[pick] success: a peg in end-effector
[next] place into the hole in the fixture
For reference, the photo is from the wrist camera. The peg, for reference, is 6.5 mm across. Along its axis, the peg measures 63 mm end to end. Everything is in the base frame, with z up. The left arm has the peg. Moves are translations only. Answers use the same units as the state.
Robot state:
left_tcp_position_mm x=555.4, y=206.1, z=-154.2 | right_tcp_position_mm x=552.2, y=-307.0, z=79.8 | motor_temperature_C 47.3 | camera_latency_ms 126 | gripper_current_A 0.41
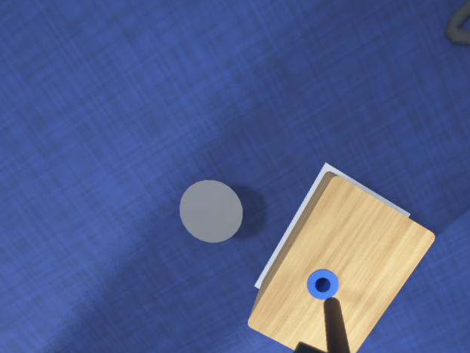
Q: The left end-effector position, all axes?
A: x=555.4, y=206.1, z=-154.2
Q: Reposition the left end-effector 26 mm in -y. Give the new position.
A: x=555.4, y=180.1, z=-154.2
